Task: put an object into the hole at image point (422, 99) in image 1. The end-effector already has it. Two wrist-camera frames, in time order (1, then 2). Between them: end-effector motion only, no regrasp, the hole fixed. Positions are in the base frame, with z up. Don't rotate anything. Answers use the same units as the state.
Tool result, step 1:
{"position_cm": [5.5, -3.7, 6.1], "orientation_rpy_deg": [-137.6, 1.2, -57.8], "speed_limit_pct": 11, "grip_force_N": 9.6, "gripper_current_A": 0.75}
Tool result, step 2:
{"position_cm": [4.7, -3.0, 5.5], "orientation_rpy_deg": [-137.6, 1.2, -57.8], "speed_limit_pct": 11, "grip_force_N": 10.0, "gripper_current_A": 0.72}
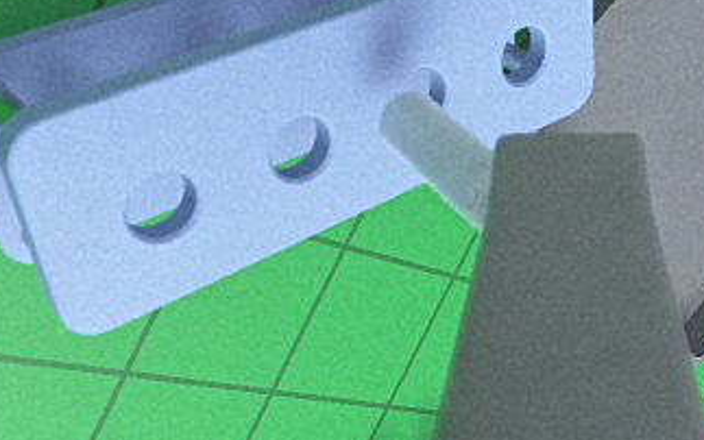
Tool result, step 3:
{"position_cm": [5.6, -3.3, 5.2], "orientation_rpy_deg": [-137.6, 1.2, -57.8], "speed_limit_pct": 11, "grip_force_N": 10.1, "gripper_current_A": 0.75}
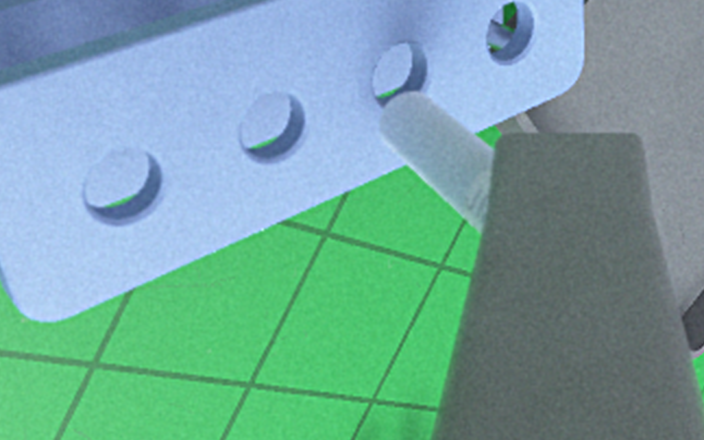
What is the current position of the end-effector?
[5.6, -3.3, 5.2]
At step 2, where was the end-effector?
[4.7, -3.0, 5.5]
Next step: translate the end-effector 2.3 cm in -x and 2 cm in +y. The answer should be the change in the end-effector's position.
[-2.3, 2.0, 0.0]
